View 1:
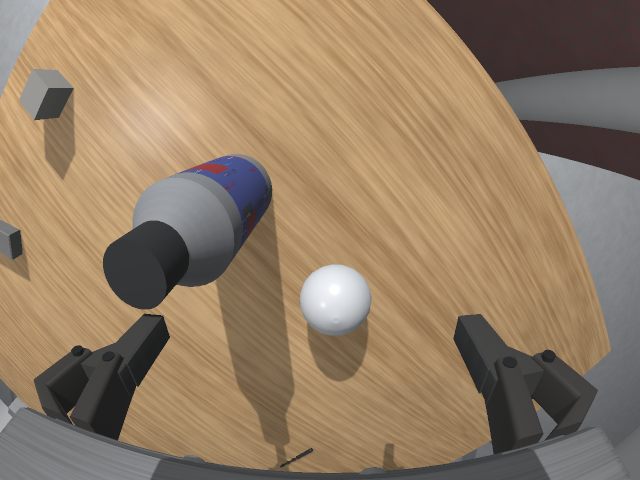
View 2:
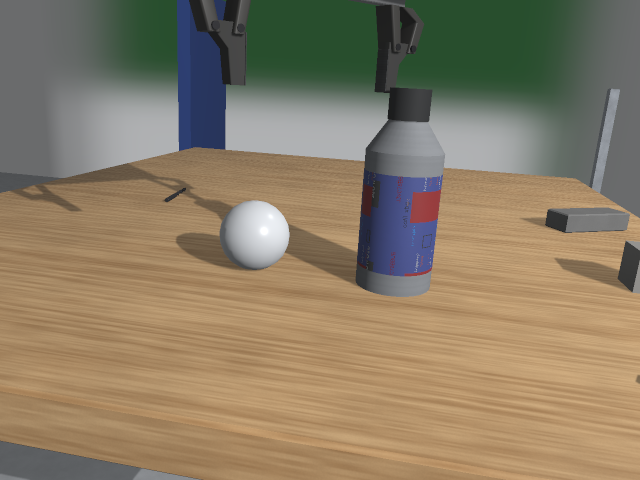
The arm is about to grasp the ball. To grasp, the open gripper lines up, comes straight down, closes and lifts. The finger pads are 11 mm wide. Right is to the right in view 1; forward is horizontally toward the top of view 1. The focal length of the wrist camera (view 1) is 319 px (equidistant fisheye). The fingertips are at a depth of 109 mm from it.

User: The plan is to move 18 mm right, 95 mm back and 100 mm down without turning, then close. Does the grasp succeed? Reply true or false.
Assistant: false

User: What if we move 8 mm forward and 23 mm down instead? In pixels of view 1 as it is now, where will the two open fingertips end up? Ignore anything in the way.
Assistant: [185, 280] and [441, 278]

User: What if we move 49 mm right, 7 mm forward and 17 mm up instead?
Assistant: [284, 351] and [585, 325]

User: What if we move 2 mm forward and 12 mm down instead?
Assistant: [178, 306] and [446, 305]

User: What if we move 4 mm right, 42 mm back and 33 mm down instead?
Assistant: [217, 354] and [424, 354]
